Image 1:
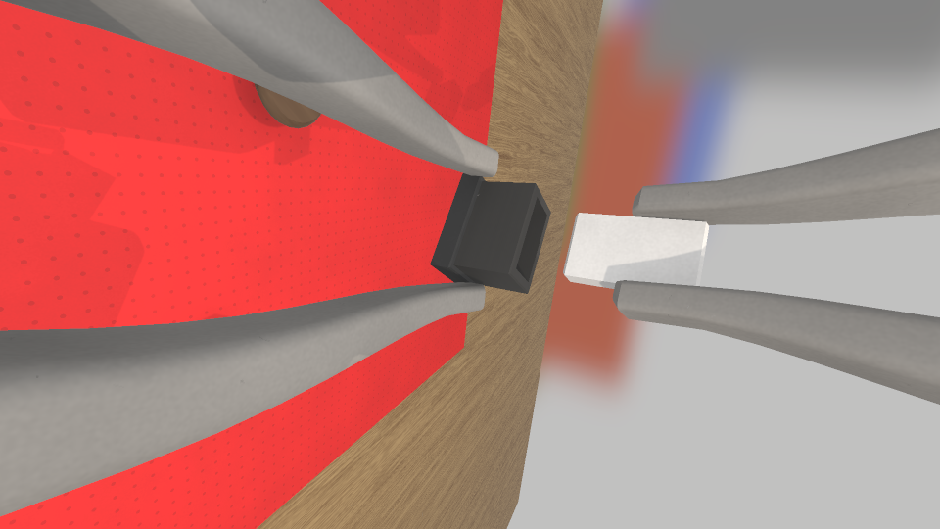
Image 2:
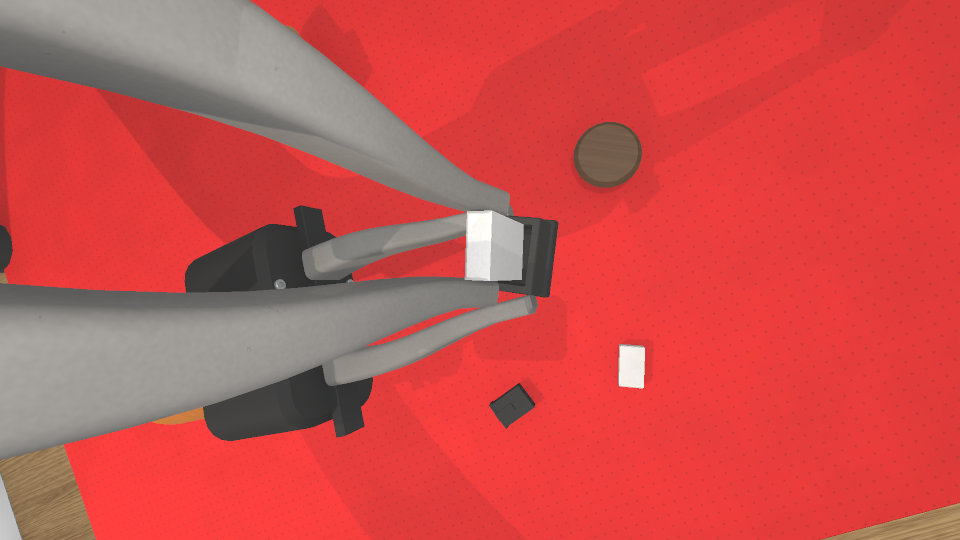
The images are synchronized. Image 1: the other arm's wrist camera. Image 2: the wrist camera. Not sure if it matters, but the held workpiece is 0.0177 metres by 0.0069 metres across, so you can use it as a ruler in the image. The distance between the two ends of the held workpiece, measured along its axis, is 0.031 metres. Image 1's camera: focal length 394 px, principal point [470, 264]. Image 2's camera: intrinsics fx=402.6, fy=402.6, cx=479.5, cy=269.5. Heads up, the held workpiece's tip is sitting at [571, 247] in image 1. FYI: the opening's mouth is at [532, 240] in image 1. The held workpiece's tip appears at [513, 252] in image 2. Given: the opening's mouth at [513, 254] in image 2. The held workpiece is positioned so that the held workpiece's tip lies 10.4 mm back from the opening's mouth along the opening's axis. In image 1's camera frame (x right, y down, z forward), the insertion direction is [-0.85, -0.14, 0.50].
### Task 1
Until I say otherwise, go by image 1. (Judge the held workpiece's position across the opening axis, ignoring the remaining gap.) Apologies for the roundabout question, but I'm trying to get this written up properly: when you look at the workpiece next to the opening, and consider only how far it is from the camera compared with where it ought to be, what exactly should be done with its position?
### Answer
Move it closer to the camera
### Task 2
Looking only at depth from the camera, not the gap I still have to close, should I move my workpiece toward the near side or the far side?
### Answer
Toward the near side.
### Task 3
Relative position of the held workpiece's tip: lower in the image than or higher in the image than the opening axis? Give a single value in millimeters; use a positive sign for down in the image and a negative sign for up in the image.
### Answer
0.7
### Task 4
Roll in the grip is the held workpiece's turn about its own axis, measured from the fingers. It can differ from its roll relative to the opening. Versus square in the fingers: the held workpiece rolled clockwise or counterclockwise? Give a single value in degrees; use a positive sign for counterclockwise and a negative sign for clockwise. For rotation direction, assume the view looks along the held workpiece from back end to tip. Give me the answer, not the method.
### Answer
5
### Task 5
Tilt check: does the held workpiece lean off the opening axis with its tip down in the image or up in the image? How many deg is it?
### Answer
0°
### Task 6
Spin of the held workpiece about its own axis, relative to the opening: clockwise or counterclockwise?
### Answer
counterclockwise
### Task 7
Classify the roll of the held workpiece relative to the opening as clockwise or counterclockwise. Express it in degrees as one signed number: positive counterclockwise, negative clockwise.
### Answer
5
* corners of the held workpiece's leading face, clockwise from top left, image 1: [575, 216], [580, 223], [567, 278], [562, 272]
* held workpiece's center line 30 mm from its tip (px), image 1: [697, 262]
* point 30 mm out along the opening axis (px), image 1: [648, 253]
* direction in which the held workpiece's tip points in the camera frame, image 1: [-0.85, -0.14, 0.50]
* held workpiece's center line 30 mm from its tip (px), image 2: [478, 245]
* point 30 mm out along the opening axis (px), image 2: [483, 248]
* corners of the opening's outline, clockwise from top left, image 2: [503, 222], [532, 224], [525, 286], [496, 282]
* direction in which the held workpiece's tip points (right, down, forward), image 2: [0.37, 0.01, 0.93]
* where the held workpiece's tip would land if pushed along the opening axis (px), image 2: [521, 253]
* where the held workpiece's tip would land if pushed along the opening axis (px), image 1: [536, 243]
